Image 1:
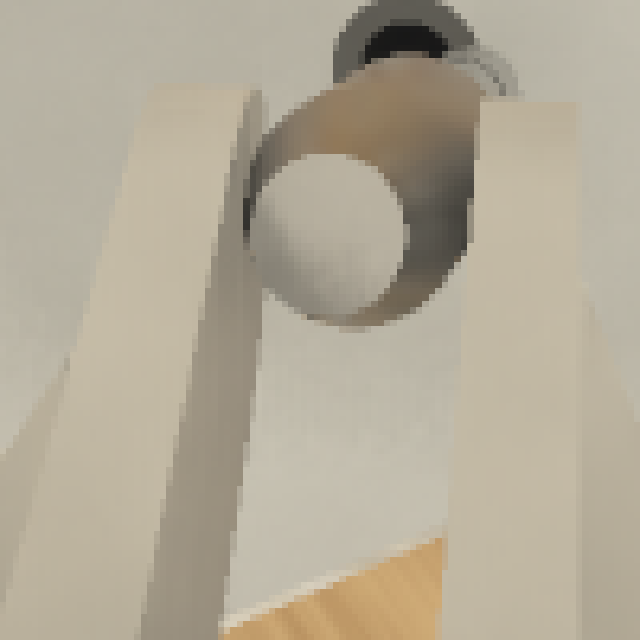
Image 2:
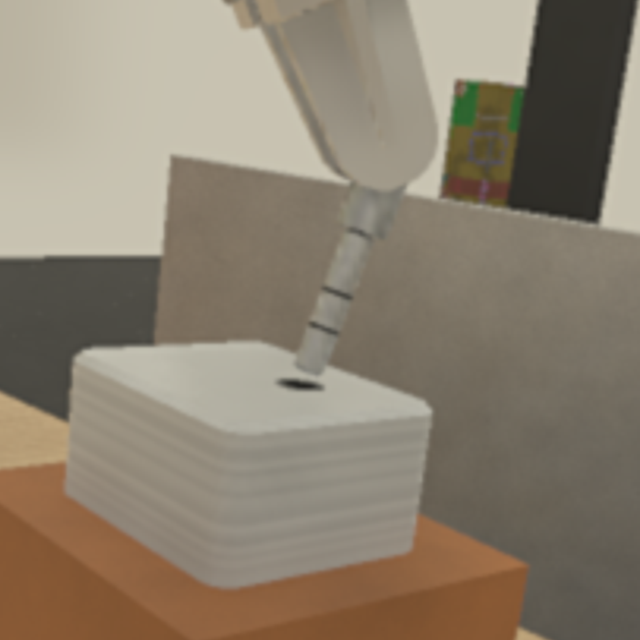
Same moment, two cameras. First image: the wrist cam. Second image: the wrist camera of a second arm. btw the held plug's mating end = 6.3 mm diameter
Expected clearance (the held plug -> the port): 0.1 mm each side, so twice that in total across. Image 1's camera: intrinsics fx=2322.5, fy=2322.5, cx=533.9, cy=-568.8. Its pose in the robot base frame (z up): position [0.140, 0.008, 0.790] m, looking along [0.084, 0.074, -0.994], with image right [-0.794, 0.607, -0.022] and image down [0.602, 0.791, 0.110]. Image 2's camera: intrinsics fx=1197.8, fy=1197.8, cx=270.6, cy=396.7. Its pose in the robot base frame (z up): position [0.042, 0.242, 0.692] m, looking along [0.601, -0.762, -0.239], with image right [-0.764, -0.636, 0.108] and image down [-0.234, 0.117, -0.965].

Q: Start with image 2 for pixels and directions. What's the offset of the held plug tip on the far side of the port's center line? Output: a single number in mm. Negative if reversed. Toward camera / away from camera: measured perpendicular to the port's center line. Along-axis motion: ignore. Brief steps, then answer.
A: Image 2: tip at (307, 372), port at (300, 385)
Image 1: tip at (474, 93), port at (407, 67)
Let g be the gap along the axis, d the offset away from image 2's camera, and s the offset to the right in image 2
s ≈ 1.1 mm
In image 2 it looks 2.7 mm out along the axis: 0.97 g + 0.23 d = 2.7
In image 1 it looks 4.8 mm across the axis (right is positive): -1.0 d + 0.08 s = 4.8
Solving: g = 3.9 mm, d = -4.7 mm
Answer: -4.7

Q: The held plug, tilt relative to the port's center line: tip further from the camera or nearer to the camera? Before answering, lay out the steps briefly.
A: If it were straight, the held plug would be seen about 78° from end-on
It's seen about 86° from end-on
Its rear end leans 86 - 78 = 8° further from the camera, so its tip points nearer to the camera
Answer: nearer

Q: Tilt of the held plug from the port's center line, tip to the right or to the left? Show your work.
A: Tip at (307, 372)
30 mm back along its center line: (360, 232)
If it were straight, that would be at (324, 223)
The difference has a component of 37.0 px to the right
At about 5.06 px/mm, that's 37.0 / 5.06 = 7.3 mm
Its rear end leans asin(7.3 / 30) = 14° that way, so its tip points to the left
Answer: left
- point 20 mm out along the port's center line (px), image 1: (381, 193)
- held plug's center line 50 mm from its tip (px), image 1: (347, 215)
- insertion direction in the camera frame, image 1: [0.02, -0.11, 0.99]
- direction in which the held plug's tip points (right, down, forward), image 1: [0.09, 0.17, 0.98]
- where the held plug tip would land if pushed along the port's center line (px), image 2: (305, 390)
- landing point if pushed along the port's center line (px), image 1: (477, 71)

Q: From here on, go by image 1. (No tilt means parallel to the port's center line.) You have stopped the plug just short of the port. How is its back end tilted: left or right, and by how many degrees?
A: Left, 7°
